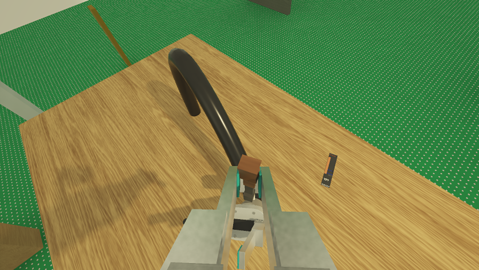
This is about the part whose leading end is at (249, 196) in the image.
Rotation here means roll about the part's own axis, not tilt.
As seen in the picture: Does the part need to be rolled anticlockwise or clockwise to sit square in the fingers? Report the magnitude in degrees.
18° anticlockwise
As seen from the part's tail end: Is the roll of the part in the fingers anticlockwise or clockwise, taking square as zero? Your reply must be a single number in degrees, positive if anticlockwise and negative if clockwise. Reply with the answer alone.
-18
